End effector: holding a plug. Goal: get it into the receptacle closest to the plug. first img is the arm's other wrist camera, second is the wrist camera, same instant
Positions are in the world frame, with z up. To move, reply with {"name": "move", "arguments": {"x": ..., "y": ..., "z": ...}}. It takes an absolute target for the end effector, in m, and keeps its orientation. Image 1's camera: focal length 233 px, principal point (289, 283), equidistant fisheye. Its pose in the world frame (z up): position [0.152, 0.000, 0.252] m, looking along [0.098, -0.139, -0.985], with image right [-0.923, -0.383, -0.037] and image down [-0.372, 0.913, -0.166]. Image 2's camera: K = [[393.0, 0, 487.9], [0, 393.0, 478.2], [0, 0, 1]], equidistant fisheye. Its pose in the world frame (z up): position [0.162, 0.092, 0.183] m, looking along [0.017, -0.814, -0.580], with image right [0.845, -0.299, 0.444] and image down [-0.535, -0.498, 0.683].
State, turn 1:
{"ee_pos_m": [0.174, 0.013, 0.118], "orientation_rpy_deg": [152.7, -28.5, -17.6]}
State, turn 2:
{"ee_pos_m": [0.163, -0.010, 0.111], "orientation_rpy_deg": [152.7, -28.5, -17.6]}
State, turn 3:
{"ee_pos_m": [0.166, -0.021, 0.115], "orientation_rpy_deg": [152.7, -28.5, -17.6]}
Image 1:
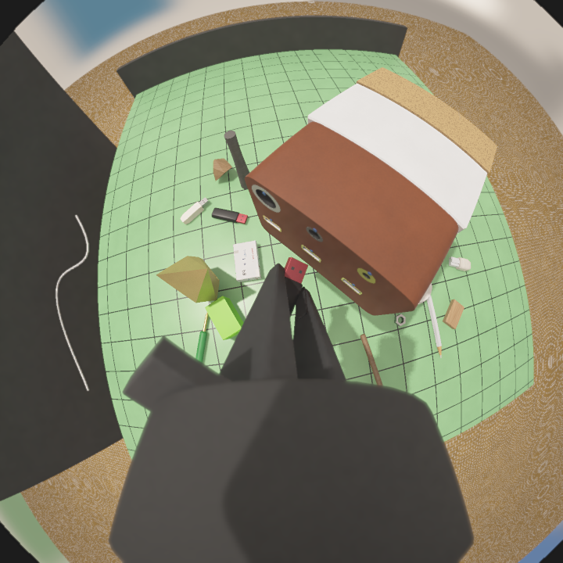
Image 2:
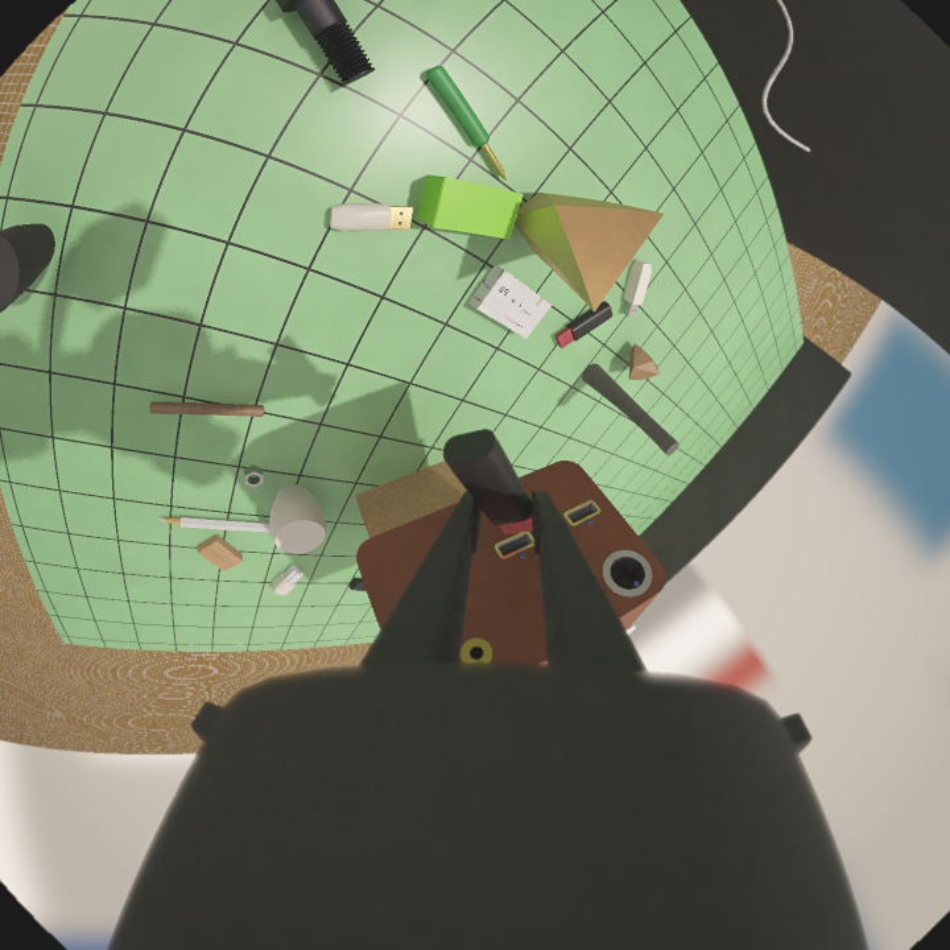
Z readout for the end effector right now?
0.115 m
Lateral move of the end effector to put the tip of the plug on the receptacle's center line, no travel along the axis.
{"name": "move", "arguments": {"x": 0.163, "y": -0.020, "z": 0.116}}
